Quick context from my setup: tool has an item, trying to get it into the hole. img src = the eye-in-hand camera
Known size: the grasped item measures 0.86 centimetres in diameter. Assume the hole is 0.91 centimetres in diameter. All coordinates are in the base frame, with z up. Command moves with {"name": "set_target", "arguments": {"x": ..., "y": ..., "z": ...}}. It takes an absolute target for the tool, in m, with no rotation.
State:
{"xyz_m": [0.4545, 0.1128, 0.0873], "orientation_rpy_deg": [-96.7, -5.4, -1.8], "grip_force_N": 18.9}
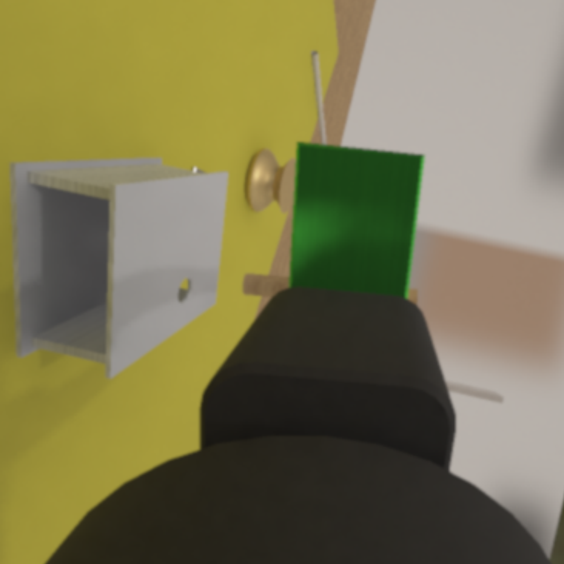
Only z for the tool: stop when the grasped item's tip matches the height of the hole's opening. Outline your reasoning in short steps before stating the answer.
Now at [0.4545, 0.1128, 0.0873]
Move by [0.0000, 0.0000, -0.0151]
x: 0.4545 + 0.0000 = 0.4545
y: 0.1128 + 0.0000 = 0.1128
z: 0.0873 - 0.0151 = 0.0722
Answer: {"name": "set_target", "arguments": {"x": 0.4545, "y": 0.1128, "z": 0.0722}}
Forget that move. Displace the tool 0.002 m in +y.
{"name": "set_target", "arguments": {"x": 0.4545, "y": 0.1148, "z": 0.0873}}
